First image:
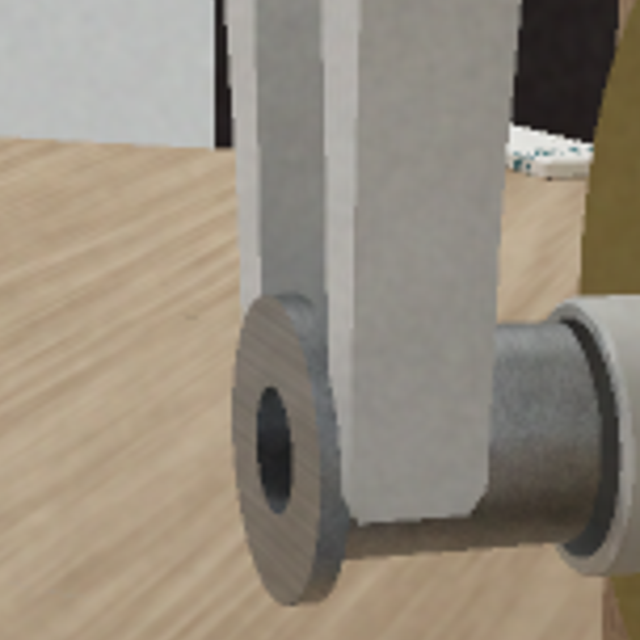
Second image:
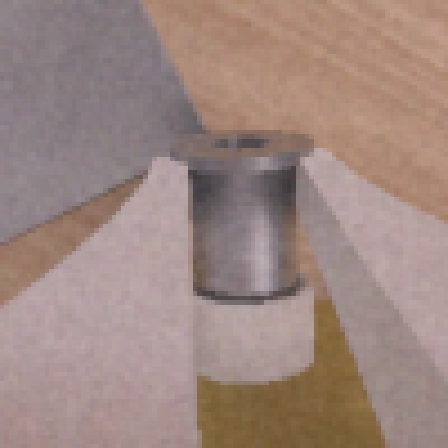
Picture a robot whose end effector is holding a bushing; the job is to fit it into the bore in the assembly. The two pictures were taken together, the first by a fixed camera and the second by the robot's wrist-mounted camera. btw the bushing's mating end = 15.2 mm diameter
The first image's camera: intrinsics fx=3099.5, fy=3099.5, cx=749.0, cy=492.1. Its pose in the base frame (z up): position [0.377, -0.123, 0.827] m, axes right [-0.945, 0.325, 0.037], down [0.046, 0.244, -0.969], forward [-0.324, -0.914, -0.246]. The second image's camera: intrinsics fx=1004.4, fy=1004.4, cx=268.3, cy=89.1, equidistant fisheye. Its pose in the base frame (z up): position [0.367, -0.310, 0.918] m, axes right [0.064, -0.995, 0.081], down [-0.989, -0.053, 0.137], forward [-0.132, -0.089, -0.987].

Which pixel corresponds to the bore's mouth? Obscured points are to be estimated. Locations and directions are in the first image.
(574, 438)
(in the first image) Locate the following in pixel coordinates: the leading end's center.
(559, 431)
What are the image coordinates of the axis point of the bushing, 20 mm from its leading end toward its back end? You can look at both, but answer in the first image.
(274, 450)
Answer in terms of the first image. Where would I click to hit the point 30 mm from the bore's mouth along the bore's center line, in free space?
(140, 467)
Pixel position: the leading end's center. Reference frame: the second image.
(246, 277)
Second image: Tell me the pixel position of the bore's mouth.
(246, 283)
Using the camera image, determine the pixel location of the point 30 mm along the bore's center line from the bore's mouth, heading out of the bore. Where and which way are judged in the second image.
(238, 80)
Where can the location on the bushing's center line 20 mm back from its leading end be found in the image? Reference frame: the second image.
(241, 143)
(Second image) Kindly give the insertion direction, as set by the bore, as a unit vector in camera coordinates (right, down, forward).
[0.03, 0.99, 0.14]
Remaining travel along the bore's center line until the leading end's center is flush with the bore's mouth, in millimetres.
1.1 mm
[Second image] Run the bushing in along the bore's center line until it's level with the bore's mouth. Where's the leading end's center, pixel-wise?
(247, 284)
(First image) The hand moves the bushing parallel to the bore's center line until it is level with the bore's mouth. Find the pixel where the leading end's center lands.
(574, 430)
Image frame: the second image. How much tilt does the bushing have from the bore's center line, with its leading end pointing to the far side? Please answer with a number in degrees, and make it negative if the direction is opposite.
0
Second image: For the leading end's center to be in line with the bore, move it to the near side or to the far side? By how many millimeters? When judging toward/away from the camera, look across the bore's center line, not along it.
far side, 0.5 mm
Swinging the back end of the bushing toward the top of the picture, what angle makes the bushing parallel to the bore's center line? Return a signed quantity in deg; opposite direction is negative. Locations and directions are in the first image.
0
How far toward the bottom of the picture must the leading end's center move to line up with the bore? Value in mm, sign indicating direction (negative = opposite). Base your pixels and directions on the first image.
+0.5
